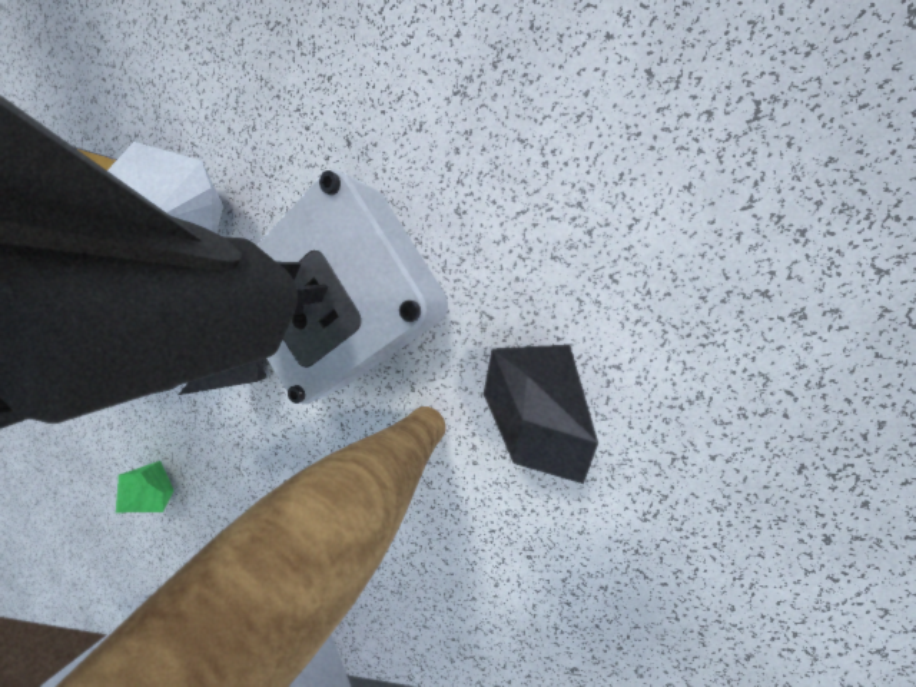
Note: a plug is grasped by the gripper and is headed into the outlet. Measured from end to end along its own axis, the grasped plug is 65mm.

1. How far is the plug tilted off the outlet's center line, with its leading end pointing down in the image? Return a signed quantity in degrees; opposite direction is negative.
-4
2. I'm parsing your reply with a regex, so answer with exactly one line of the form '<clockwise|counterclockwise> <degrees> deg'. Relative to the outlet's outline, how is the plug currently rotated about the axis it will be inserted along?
counterclockwise 20 deg
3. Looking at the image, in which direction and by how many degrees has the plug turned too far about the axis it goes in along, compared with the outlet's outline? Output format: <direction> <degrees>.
counterclockwise 20
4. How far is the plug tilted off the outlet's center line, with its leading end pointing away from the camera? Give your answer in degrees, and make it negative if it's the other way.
-1
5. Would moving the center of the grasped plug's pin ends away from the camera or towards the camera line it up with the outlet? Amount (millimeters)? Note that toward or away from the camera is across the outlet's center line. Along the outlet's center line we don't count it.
Towards, 0.2 mm
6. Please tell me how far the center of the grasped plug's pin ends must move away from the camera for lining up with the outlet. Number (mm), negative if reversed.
-0.2
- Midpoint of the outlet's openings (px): (309, 311)
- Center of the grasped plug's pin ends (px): (305, 294)
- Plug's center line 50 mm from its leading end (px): (114, 316)
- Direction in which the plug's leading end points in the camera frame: [0.32, -0.23, 0.92]
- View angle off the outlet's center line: 43°
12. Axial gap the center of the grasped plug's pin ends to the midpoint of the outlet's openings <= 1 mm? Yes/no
Yes
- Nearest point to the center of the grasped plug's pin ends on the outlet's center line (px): (308, 311)
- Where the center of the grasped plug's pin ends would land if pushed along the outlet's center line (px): (306, 294)
